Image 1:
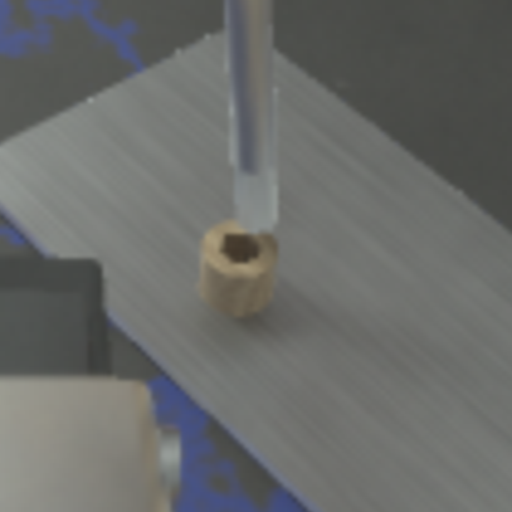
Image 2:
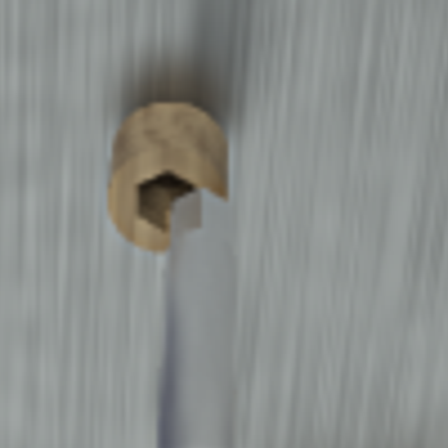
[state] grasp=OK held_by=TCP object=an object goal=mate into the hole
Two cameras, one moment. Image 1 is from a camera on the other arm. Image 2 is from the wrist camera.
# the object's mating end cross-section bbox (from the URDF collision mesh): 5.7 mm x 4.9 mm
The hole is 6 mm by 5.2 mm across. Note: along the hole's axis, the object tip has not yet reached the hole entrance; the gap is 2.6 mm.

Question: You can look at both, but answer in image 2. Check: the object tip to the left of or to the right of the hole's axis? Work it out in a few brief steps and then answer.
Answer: Tip at (200, 217), hole at (167, 201)
Gap along the axis ≈ 2.6 mm
Pushed straight in, it lands at (201, 201)
Its miss has a component of 34.5 px to the right
Scale that way ≈ 11.8 px/mm
Offset = 34.5 / 11.8 = 2.9 mm
Final answer: right
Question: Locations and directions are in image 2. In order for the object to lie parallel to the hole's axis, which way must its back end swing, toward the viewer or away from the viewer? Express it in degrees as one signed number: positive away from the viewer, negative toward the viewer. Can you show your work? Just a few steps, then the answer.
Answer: If it were straight, the object would be seen about 31° from end-on
It's seen about 21° from end-on
Its back end leans 31 - 21 = 10° toward the viewer, so its tip points away from the viewer
Final answer: 10
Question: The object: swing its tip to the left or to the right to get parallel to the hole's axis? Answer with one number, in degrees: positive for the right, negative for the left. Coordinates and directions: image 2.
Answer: 1
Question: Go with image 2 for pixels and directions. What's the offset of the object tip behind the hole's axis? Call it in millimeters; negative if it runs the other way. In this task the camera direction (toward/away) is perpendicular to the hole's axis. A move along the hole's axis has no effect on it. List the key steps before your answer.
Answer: Image 2: tip at (200, 217), hole at (167, 201)
Image 1: tip at (257, 223), hole at (240, 248)
Let g be the gap along the axis, d the offset away from image 2's camera, and s the offset to the right in image 2
s ≈ 2.9 mm
In image 2 it looks 1.1 mm out along the axis: 0.51 g + 0.86 d - 0.01 s = 1.1
In image 1 it looks 3.5 mm out along the axis: 0.69 g - 0.5 d + 0.52 s = 3.5
Solving: g = 2.7 mm, d = -0.3 mm
Final answer: -0.3
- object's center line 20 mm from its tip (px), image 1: (252, 96)
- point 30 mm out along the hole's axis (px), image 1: (259, 75)
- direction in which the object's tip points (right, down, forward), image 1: [0.13, 0.78, 0.61]
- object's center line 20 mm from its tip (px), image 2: (199, 310)
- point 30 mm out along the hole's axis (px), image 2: (152, 405)
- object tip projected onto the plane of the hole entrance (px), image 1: (255, 237)
